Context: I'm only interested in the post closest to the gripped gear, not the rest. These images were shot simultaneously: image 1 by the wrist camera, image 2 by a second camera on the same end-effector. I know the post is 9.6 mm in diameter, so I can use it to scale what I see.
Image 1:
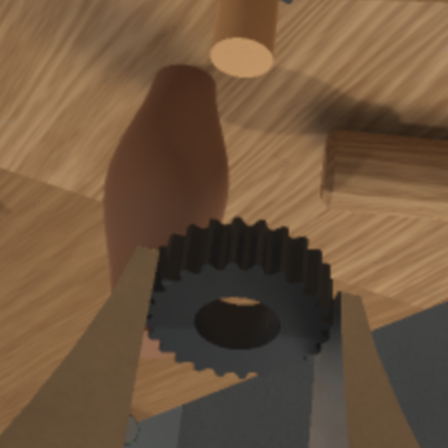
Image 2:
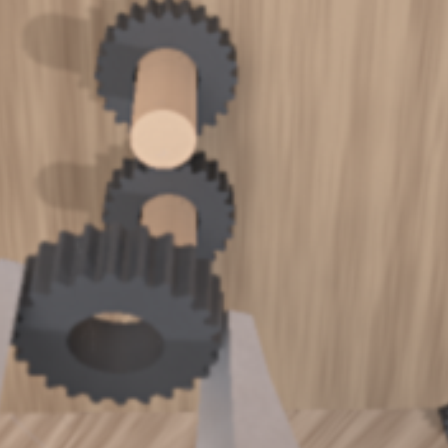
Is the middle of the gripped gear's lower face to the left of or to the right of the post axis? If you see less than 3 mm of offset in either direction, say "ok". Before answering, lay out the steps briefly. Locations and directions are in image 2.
Leading end at (121, 292), post at (163, 139)
Gap along the axis ≈ 36.7 mm
Pushed straight on, it lands at (136, 140)
Its miss has a component of 26.2 px to the left
Scale that way ≈ 6.86 px/mm
Offset = 26.2 / 6.86 = 3.8 mm
Final answer: left
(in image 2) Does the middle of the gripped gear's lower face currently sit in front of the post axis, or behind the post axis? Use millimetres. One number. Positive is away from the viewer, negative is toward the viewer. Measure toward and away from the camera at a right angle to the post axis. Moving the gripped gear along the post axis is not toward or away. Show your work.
Image 2: leading end at (121, 292), post at (163, 139)
Image 1: leading end at (242, 279), post at (241, 58)
Let g be the gap along the axis, d the offset away from image 2's camera, and s the offset to the right in image 2
s ≈ -3.8 mm
In image 2 it looks 17.7 mm out along the axis: 0.47 g + 0.88 d + 0.02 s = 17.7
In image 1 it looks 28.4 mm out along the axis: 0.78 g - 0.62 d + 0.04 s = 28.4
Solving: g = 37.0 mm, d = 0.5 mm
Final answer: 0.5
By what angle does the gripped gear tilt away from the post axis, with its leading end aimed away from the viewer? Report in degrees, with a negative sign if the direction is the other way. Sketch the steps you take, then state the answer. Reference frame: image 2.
If it were straight, the gripped gear would be seen about 37° from end-on
It's seen about 51° from end-on
Its tail end leans 51 - 37 = 14° away from the viewer, so its leading end points toward the viewer
Final answer: -14
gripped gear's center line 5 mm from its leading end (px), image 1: (238, 310)
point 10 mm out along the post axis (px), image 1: (234, 111)
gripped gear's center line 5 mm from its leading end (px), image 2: (117, 328)
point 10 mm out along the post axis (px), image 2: (161, 174)
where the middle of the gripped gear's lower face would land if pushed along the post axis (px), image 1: (266, 58)
